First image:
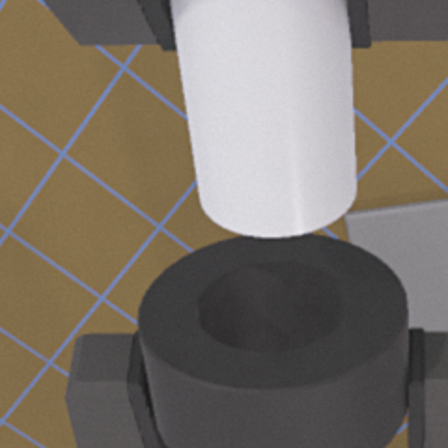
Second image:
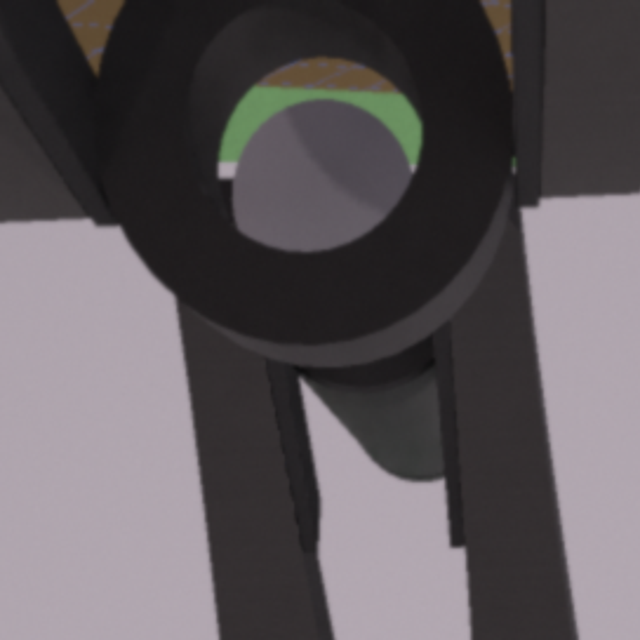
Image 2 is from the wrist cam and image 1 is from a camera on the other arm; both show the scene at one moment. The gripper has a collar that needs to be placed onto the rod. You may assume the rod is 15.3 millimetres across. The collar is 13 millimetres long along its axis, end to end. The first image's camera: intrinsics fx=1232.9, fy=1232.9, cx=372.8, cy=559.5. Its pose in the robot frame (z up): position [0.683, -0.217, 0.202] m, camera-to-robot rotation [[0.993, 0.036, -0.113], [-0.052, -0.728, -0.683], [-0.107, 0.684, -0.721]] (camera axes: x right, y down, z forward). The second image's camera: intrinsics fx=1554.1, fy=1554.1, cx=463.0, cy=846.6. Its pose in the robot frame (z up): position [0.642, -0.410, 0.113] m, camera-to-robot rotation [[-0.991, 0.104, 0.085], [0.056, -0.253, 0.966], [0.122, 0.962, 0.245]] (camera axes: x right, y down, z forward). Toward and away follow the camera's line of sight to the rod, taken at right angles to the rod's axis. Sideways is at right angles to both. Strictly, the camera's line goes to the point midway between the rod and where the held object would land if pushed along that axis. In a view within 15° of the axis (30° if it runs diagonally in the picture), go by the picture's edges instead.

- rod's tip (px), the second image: (323, 195)
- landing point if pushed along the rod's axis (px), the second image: (342, 214)

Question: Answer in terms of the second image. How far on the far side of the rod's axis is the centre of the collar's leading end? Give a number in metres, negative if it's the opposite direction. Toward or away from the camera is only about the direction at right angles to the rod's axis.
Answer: -0.0020
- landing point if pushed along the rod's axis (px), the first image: (261, 200)
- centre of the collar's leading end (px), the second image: (324, 172)

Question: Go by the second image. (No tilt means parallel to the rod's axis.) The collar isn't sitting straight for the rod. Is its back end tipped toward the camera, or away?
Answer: Toward
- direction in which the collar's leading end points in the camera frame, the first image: [-0.02, -0.68, -0.73]
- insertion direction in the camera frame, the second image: [0.03, -0.15, 0.99]
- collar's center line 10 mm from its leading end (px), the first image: (280, 379)
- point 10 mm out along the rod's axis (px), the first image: (286, 275)
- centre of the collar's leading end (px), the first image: (272, 304)
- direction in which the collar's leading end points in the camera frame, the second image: [0.03, -0.18, 0.98]
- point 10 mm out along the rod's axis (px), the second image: (307, 160)
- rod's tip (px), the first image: (278, 190)

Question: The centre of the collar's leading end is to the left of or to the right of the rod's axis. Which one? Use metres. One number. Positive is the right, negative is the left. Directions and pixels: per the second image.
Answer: 0.0008

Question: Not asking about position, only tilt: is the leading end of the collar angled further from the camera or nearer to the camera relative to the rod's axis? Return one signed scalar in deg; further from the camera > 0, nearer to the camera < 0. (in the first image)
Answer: 2

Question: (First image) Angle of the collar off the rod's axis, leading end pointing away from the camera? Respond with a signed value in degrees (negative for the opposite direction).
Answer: 2

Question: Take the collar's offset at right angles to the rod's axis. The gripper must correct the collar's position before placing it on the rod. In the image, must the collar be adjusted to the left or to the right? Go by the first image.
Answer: To the right

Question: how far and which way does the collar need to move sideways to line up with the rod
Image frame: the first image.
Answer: 1.7 mm right

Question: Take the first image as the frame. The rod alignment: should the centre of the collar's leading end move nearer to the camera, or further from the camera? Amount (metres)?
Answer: 0.0014 m further

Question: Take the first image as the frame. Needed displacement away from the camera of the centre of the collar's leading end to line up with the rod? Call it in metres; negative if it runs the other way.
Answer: 0.0014
